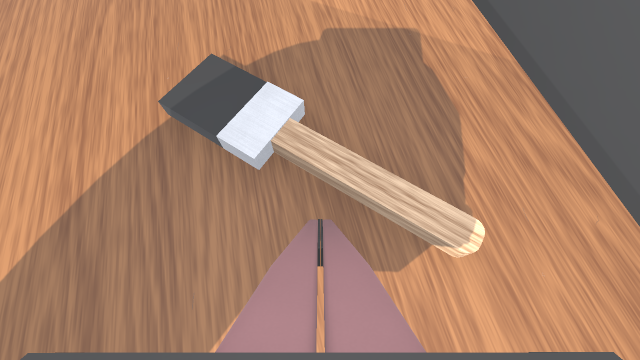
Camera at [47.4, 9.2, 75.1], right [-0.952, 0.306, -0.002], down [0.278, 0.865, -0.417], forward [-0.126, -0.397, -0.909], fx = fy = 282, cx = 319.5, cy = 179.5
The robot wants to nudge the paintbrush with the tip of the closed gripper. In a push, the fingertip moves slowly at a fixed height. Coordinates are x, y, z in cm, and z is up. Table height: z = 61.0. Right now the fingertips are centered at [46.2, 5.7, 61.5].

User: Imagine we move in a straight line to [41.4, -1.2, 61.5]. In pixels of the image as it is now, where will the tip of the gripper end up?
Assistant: [361, 98]

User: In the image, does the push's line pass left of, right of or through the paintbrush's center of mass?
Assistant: Right of it

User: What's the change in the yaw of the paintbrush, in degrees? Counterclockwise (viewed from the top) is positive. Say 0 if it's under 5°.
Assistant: 39
